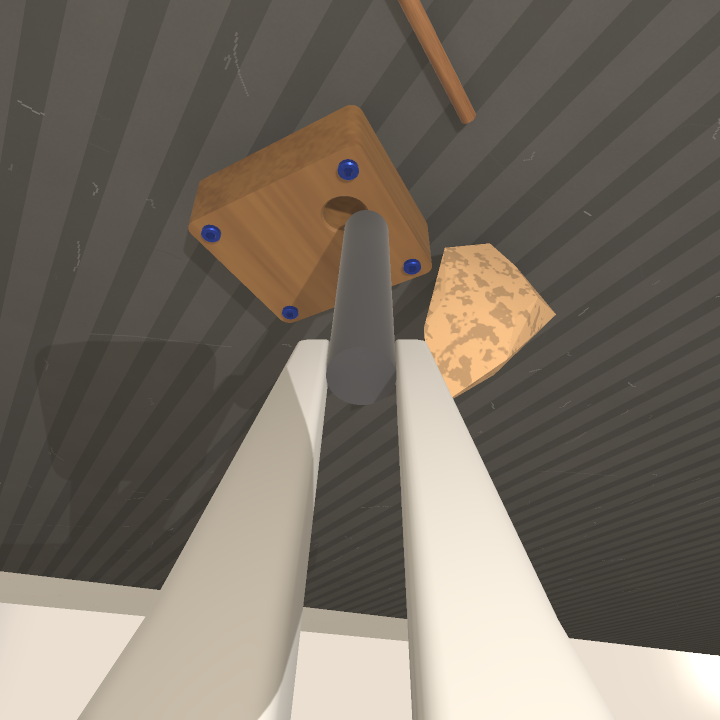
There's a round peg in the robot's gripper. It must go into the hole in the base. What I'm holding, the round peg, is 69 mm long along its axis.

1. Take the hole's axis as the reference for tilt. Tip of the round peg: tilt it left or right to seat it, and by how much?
Left by 2°

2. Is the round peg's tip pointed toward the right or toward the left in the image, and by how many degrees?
Toward the right, 2°

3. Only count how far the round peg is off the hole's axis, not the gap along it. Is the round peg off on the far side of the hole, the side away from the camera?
No

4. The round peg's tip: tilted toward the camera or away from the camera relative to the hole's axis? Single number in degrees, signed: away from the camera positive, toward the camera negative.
22

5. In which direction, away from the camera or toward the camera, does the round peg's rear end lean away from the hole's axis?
toward

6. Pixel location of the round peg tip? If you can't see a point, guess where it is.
(366, 231)

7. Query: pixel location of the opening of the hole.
(344, 215)

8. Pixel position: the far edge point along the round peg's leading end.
(366, 252)

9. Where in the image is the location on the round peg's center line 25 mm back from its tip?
(365, 269)

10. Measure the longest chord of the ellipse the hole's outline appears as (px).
43

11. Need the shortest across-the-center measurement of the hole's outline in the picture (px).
34

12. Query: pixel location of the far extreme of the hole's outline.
(345, 232)

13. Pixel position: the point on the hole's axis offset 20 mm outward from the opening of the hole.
(344, 267)

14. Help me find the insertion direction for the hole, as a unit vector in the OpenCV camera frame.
[-0.02, -0.82, 0.57]

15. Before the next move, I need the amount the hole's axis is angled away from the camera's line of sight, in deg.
40

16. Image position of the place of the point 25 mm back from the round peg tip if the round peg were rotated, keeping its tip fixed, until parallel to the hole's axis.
(367, 301)

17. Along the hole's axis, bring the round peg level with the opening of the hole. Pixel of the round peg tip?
(365, 213)
